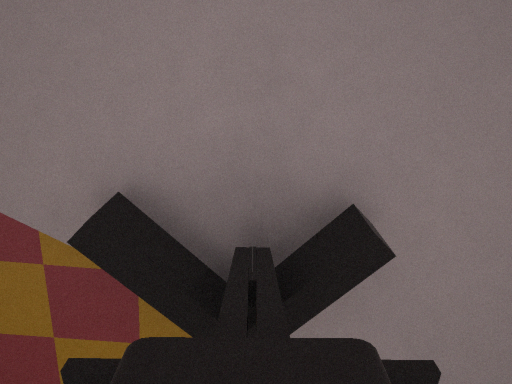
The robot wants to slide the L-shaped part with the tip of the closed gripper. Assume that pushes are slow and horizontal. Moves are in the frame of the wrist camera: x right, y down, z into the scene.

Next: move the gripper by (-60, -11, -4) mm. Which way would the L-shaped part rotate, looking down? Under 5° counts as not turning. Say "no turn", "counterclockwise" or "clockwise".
counterclockwise
